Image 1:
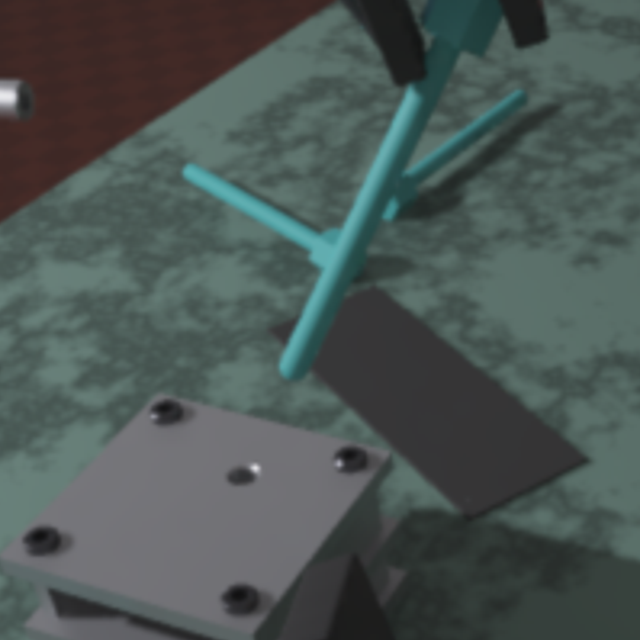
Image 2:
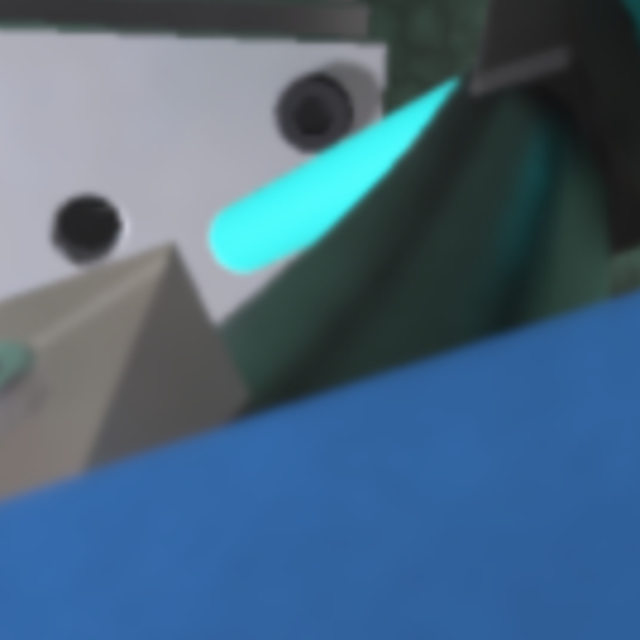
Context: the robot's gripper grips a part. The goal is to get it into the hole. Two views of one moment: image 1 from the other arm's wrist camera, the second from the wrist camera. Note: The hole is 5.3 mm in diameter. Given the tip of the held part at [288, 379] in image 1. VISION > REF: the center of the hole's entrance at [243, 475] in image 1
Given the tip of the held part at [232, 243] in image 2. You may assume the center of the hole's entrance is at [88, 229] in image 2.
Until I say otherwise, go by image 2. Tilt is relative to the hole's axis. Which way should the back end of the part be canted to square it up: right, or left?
It should be canted left.
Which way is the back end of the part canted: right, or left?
It's canted right.
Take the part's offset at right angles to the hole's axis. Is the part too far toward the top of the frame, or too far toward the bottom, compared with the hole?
Too far toward the top
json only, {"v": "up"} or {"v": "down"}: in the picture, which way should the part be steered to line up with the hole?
{"v": "down"}
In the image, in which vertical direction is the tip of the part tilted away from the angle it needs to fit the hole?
Down
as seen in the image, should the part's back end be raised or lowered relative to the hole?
it should be lowered.
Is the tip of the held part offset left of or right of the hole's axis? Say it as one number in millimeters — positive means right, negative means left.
+10.7
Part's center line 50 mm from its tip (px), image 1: [413, 116]
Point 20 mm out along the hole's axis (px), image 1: [224, 387]
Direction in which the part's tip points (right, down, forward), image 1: [-0.46, 0.82, 0.35]
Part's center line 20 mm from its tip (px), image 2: [353, 179]
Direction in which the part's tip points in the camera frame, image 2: [-0.54, 0.31, 0.78]
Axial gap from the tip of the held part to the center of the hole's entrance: 21.1 mm
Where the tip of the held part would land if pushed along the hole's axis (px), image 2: [225, 173]
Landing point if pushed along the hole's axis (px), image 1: [305, 472]
